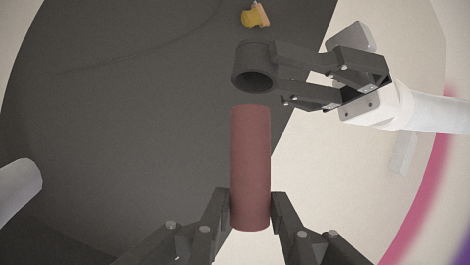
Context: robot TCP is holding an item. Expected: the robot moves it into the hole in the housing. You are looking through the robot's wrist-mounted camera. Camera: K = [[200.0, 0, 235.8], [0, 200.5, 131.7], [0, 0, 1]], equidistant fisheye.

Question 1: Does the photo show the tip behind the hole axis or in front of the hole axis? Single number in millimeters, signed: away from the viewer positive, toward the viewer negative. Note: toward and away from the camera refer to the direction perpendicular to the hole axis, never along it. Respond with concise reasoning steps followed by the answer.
Tip at (250, 108), hole at (254, 82)
Gap along the axis ≈ 22.1 mm
Pushed straight in, it lands at (253, 81)
Its miss has a component of 1.5 px toward the viewer
Scale that way ≈ 0.74 px/mm
Offset = 1.5 / 0.74 = 2.0 mm
So: -2.0

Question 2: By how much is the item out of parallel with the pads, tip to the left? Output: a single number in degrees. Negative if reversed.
4

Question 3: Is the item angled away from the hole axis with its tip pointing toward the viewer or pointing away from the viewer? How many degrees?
9° toward

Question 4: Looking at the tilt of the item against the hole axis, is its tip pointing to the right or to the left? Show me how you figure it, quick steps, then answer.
Tip at (250, 108)
50 mm back along its center line: (250, 184)
If it were straight, that would be at (241, 184)
The difference has a component of 9.6 px to the right
At about 1.6 px/mm, that's 9.6 / 1.6 = 6.0 mm
Its rear end leans asin(6.0 / 50) = 7° that way, so its tip points to the left
So: Left

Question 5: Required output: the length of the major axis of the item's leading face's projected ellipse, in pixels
35

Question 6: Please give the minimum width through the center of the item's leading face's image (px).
10

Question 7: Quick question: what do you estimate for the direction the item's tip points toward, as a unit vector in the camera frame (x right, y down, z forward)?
[0.01, -0.99, 0.16]

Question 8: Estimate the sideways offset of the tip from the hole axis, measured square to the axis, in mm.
2.1
